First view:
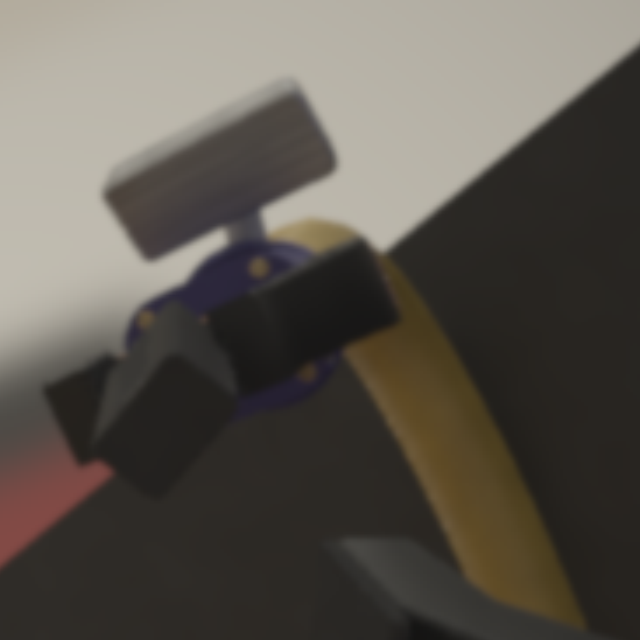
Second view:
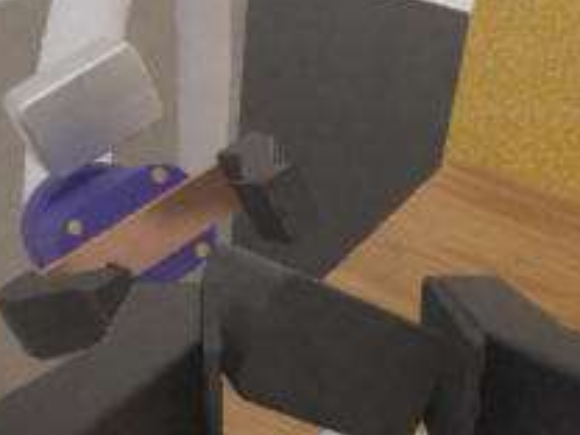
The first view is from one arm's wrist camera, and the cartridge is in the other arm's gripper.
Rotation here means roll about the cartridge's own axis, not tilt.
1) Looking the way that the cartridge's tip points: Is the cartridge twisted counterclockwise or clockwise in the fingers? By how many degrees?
Clockwise, 24 deg
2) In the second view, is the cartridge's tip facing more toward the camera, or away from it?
Away
